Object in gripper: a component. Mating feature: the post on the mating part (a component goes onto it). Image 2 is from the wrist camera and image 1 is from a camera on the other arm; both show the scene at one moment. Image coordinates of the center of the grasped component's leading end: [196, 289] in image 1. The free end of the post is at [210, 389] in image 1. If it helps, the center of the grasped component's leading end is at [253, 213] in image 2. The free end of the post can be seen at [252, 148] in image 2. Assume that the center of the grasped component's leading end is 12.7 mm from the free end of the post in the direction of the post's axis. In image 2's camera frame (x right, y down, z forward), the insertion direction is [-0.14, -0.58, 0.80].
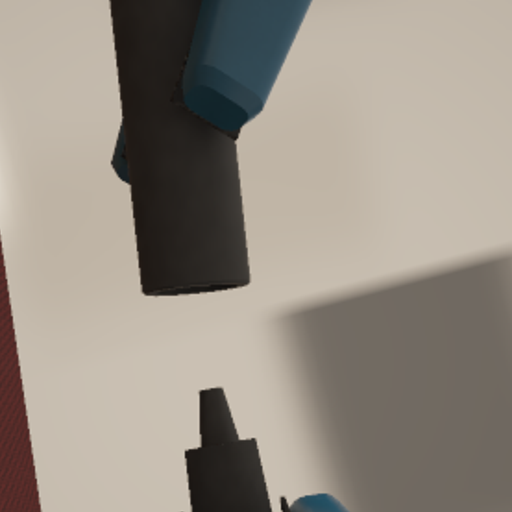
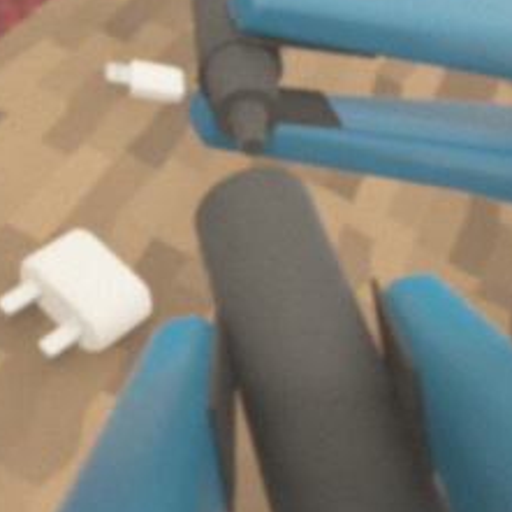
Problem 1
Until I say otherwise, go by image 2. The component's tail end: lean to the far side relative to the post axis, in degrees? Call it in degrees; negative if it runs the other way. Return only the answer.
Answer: 0
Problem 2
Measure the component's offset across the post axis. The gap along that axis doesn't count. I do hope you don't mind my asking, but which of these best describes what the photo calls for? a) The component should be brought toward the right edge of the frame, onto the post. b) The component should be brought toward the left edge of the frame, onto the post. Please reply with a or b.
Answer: a
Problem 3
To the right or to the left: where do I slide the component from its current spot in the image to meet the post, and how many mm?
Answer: To the right, 1.1 mm
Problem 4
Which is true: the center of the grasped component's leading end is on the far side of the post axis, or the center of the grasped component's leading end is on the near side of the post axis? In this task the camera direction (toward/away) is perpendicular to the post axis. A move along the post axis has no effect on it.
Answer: near side
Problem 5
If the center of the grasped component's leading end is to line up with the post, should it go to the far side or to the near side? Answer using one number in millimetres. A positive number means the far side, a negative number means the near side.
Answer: 0.9
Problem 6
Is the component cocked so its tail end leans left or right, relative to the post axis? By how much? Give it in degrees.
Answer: 8° right
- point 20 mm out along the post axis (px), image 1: [184, 231]
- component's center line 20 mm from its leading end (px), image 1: [179, 130]
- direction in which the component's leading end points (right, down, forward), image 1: [0.11, 0.99, 0.03]
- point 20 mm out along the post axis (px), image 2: [270, 264]
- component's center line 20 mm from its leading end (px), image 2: [300, 349]
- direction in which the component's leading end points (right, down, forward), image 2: [-0.27, -0.55, 0.79]
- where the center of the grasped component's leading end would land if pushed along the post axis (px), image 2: [243, 143]
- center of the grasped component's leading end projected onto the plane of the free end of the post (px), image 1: [213, 389]
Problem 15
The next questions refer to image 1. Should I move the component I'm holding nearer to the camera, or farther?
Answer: I should move it nearer.
